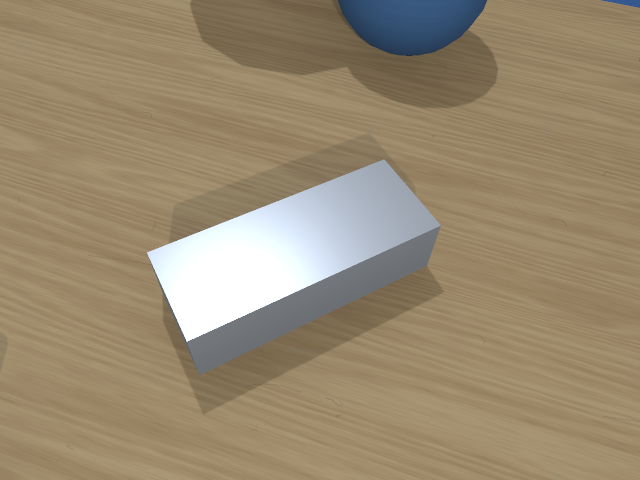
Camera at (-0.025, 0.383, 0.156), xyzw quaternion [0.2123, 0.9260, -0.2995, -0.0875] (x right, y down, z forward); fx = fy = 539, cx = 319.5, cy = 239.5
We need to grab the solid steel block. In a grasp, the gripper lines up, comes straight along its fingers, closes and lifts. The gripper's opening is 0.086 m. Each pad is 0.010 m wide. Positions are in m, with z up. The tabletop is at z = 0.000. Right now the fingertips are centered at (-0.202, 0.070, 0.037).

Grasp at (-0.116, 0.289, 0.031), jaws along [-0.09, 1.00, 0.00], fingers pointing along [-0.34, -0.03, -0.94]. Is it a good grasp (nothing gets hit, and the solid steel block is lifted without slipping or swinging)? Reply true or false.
false
